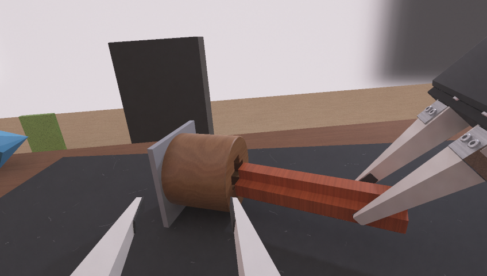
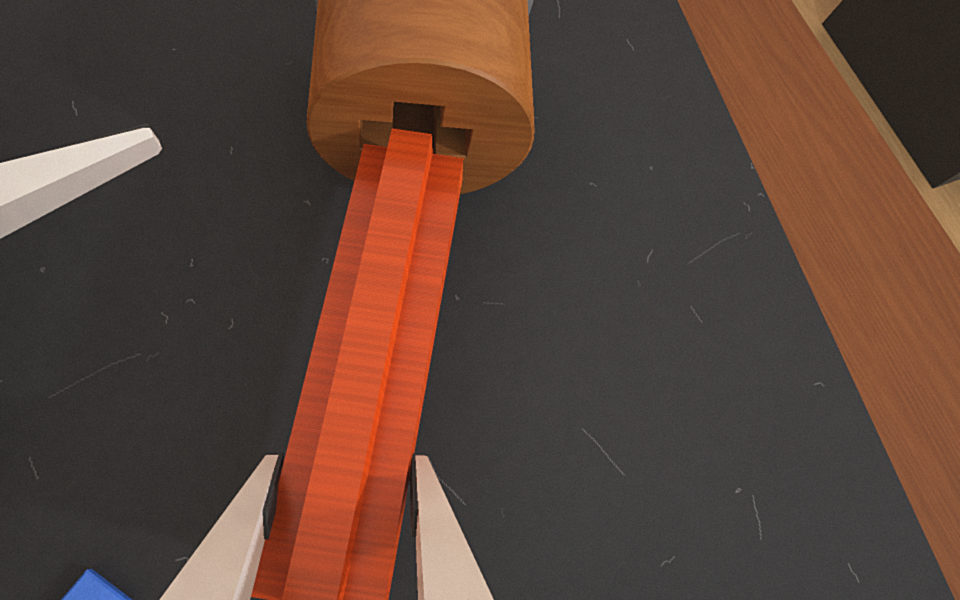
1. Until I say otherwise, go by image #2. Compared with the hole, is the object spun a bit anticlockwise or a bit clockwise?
anticlockwise
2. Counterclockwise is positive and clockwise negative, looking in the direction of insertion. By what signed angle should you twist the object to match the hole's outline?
-6.4°
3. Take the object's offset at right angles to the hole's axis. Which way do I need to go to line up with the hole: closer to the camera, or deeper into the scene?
Closer to the camera.
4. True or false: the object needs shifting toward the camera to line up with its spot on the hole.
True
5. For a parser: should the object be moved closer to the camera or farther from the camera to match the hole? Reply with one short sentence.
It should be moved closer to the camera.
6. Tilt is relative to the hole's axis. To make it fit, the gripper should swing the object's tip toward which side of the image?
Left
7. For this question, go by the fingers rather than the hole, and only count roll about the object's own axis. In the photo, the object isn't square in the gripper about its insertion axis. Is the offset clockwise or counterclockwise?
Counterclockwise
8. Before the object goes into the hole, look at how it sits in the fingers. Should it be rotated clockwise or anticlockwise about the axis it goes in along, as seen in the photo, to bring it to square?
It should be rotated clockwise.
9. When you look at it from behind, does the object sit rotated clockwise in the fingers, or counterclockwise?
counterclockwise
